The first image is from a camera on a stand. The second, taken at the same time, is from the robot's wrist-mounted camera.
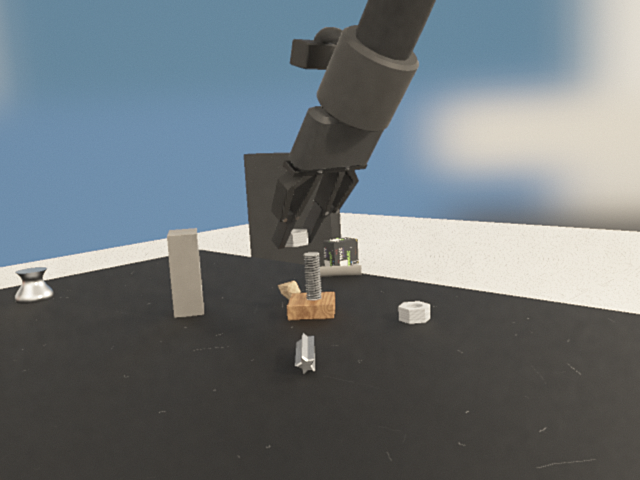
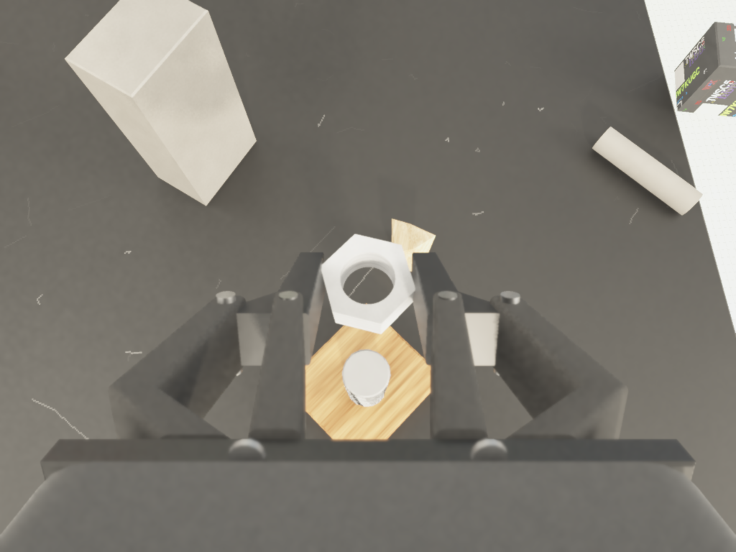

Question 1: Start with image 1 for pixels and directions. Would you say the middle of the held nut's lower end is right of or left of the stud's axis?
Left
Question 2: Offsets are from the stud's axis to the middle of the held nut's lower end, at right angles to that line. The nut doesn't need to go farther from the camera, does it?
No, it doesn't.
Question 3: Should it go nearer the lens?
Yes
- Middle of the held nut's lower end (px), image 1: (295, 244)
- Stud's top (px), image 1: (311, 253)
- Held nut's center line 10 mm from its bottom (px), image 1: (294, 234)
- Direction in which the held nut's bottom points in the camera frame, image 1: [0.09, 0.98, 0.15]
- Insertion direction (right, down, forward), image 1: [0.06, 0.99, 0.16]
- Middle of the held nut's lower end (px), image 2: (368, 291)
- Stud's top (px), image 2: (366, 373)
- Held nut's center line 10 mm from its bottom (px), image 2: (367, 281)
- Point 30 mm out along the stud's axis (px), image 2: (365, 359)
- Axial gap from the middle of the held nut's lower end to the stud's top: 7 mm
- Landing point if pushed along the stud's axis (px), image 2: (368, 296)
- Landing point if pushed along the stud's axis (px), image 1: (295, 251)
